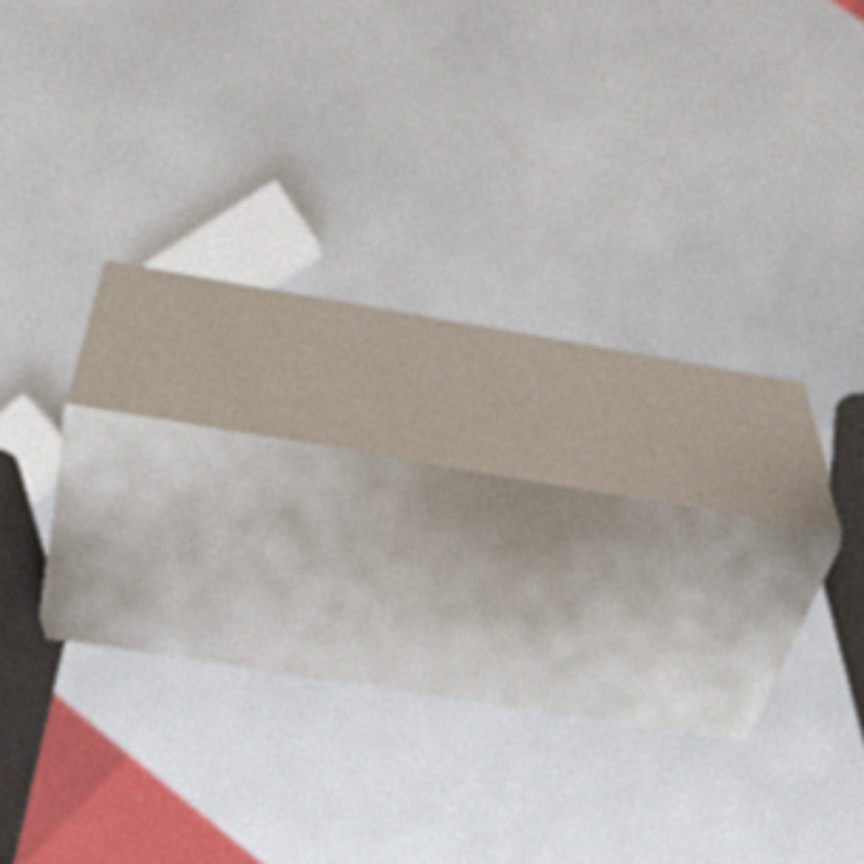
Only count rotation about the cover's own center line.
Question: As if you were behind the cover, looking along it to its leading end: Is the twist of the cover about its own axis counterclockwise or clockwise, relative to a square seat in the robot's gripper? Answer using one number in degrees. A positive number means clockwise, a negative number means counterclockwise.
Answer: 17
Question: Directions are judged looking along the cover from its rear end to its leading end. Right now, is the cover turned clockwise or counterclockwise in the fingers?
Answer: clockwise
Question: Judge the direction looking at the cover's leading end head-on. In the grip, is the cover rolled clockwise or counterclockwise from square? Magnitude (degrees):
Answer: counterclockwise, 17°
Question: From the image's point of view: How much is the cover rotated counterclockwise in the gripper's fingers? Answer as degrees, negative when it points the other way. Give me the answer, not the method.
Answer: -17
